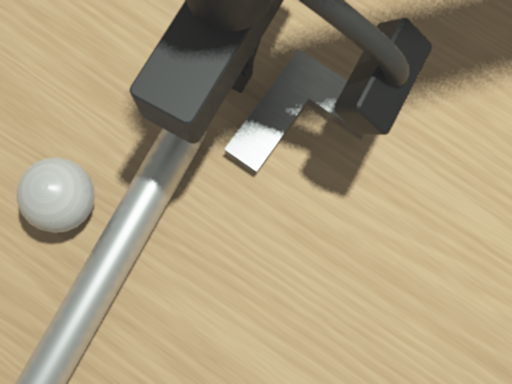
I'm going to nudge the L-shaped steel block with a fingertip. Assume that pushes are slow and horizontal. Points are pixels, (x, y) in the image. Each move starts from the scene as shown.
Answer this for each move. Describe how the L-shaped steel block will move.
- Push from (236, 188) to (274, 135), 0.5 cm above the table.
It slides along with almost no turn.
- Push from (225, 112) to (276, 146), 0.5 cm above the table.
It slides, and turns counterclockwise by about 30° (seen from above).
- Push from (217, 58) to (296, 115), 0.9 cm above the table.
It slides, and turns counterclockwise by about 5° (seen from above).
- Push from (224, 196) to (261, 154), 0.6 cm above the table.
It slides along with almost no turn.
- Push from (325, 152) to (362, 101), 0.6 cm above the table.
It slides, and turns counterclockwise by about 30° (seen from above).
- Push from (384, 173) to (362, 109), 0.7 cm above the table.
It slides, and turns counterclockwise by about 20° (seen from above).
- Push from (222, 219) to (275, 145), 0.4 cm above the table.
It slides along with almost no turn.
